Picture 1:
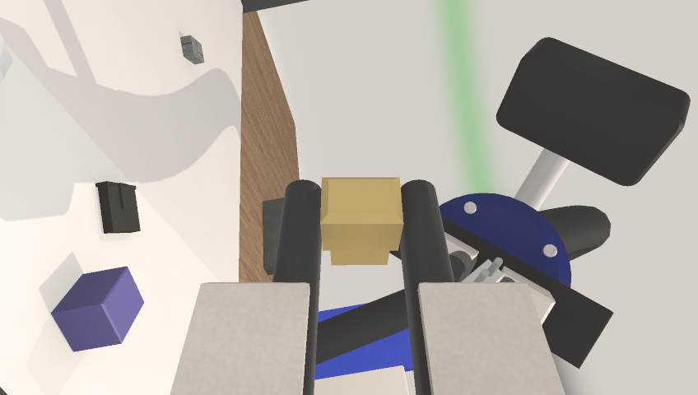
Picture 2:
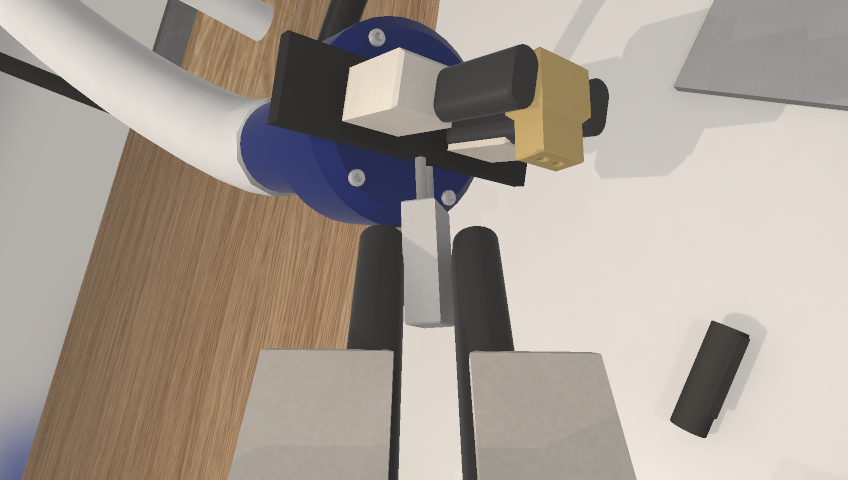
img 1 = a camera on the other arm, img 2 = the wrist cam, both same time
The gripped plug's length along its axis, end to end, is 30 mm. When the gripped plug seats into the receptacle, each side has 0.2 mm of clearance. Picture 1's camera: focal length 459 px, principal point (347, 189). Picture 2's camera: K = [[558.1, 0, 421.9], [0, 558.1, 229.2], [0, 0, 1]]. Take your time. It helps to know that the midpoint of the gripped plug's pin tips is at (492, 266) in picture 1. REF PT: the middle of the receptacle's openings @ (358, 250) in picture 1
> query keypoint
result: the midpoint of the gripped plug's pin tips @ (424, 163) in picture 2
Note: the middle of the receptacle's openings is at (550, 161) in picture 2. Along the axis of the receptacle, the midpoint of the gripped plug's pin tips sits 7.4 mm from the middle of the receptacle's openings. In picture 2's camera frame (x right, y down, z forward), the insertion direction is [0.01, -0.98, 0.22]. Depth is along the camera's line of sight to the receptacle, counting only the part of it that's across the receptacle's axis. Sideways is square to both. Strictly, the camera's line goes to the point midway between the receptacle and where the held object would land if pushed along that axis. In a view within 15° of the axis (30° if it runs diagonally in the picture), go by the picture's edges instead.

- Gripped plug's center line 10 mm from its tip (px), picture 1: (481, 280)
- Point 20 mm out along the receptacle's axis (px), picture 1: (357, 282)
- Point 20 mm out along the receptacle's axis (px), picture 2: (553, 250)
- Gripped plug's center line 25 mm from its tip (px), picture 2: (430, 298)
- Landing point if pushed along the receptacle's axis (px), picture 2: (424, 126)
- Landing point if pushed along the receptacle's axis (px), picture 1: (500, 253)

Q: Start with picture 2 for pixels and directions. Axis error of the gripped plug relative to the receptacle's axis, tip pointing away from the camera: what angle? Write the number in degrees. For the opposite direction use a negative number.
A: 1

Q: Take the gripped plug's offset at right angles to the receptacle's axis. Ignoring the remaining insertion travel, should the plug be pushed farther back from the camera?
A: Yes.

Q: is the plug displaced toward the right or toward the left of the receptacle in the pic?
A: toward the left

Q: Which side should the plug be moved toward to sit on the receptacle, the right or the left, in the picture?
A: right

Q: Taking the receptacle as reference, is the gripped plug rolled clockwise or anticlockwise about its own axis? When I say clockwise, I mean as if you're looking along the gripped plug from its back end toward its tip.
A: Clockwise

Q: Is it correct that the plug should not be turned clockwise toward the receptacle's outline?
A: Yes

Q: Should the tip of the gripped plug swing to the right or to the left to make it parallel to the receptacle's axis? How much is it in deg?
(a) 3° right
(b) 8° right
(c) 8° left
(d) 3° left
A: a

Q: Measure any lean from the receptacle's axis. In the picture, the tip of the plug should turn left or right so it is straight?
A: right

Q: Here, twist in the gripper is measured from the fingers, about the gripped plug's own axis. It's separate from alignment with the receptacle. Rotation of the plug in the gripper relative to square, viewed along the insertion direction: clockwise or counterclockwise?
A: Counterclockwise

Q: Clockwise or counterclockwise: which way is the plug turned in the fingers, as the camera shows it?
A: counterclockwise

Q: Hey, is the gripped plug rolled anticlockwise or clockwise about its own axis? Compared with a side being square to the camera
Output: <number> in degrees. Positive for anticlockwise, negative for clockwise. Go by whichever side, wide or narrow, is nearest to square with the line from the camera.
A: 14

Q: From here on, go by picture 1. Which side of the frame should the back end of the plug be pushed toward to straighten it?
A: Right
